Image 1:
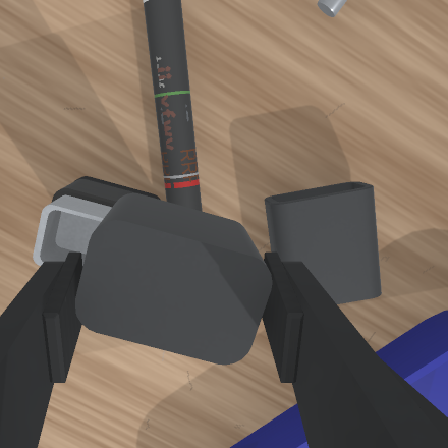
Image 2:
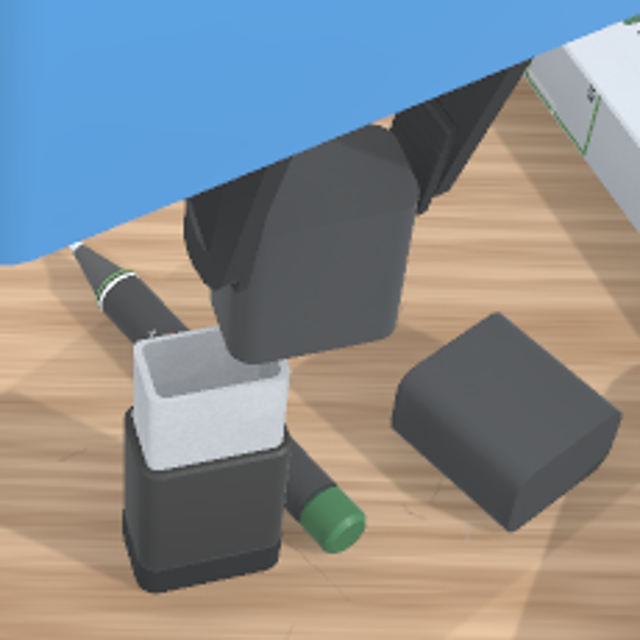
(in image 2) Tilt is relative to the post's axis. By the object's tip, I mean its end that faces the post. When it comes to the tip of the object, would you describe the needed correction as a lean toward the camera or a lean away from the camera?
Toward
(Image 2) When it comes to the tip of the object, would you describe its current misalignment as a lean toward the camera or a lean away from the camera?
Away
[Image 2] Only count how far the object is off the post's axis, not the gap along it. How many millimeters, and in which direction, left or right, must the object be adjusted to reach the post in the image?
13.4 mm, left
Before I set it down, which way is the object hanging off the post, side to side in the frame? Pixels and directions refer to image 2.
Right
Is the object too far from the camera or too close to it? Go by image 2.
Too far from the camera, by 9.6 mm.
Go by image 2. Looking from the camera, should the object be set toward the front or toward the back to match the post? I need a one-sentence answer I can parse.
It should be set toward the front.
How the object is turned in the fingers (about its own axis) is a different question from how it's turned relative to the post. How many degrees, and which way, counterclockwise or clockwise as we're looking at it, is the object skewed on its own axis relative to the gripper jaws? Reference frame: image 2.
15 degrees clockwise
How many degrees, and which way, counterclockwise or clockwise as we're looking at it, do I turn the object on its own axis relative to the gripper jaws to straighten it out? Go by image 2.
15 degrees counterclockwise
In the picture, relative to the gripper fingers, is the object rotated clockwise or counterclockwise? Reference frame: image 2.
It's rotated clockwise.
